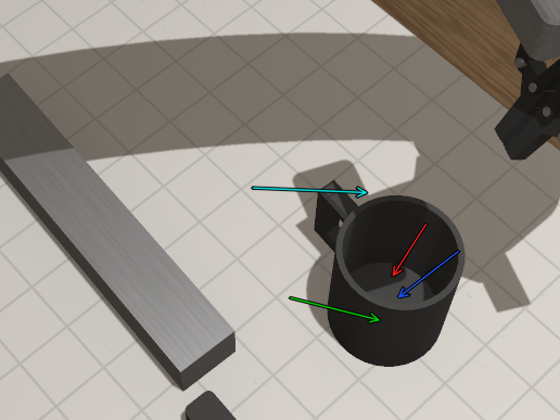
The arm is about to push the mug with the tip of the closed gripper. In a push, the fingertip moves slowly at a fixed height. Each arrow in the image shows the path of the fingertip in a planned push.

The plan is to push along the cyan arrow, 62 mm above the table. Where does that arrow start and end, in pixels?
From (252, 187) to (366, 192)

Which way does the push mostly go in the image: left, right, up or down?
right

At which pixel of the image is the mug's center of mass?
(384, 279)

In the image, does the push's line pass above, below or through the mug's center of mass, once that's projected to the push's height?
Above it

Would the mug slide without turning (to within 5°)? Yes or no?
No
